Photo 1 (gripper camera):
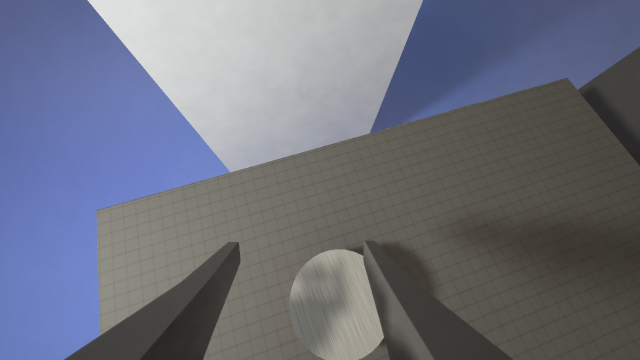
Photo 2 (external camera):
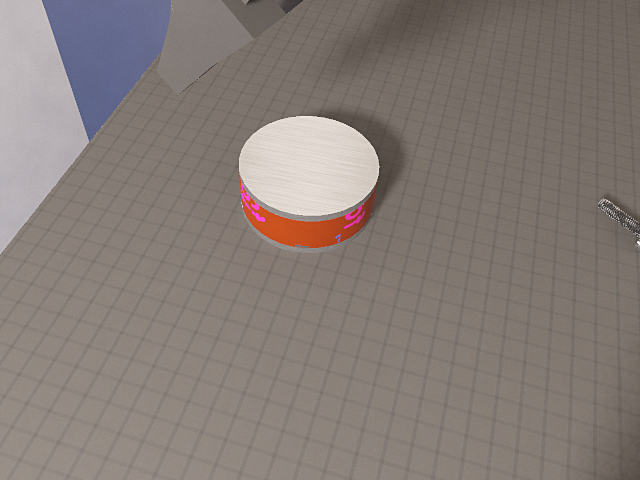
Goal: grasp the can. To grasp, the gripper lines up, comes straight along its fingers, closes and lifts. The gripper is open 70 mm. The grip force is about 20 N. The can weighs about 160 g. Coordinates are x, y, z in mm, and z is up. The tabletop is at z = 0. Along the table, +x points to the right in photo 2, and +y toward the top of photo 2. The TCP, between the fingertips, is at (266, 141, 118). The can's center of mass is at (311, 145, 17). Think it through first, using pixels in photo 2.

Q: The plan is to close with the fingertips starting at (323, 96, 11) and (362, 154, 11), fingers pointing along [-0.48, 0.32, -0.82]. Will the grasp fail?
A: Open fingertips: (327, 252) and (386, 182)
Their height above the table: 11 mm
Way in: clear.
The fingers overlap it by 18 mm from their tips.
They only catch its edge, so the first finger pushes it aside.
Answer: Yes.
